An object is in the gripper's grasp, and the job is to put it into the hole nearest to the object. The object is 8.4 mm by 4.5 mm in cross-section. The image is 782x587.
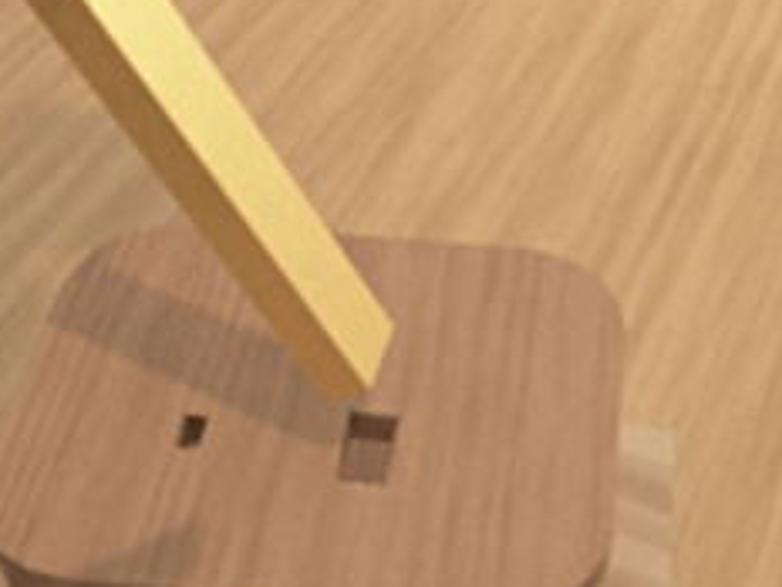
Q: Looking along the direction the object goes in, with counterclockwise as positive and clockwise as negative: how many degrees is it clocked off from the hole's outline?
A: -6°

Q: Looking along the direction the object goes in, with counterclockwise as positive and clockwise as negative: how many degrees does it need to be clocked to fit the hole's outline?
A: 6°

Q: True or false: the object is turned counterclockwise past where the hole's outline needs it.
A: False

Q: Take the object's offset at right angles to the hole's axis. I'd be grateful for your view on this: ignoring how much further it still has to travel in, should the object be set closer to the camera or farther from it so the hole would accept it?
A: closer

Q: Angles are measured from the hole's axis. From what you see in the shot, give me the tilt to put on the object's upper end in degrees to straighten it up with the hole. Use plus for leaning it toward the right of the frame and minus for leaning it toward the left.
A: 28°

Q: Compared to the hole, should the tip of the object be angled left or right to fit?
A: Left.

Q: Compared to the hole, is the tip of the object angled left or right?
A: Right.

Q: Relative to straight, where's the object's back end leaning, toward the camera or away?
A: It's leaning away from the camera.
